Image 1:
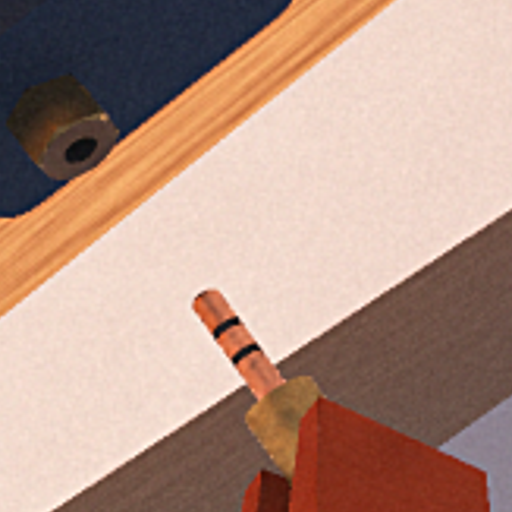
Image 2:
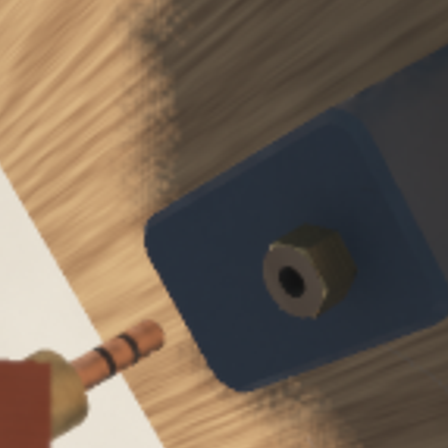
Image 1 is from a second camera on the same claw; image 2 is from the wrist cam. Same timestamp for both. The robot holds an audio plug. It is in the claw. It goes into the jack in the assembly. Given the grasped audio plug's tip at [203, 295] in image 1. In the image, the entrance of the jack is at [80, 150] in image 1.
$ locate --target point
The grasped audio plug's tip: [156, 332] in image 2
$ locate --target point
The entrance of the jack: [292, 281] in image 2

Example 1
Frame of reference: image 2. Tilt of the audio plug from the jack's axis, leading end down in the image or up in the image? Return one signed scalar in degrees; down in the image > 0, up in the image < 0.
1
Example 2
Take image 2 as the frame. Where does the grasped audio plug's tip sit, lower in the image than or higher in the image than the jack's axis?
higher
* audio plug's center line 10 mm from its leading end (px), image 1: [256, 370]
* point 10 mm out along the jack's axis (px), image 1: [136, 221]
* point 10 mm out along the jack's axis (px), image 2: [233, 319]
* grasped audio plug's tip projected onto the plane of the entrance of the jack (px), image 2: [276, 258]
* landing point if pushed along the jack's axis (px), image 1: [96, 158]
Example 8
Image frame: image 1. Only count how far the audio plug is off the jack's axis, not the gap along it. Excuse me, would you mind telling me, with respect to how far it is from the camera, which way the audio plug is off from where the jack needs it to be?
Too far from the camera
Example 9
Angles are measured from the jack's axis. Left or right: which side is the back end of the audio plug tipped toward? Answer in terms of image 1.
Left
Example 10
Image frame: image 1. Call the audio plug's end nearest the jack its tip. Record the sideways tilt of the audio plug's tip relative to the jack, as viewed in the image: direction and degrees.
Right, 2°
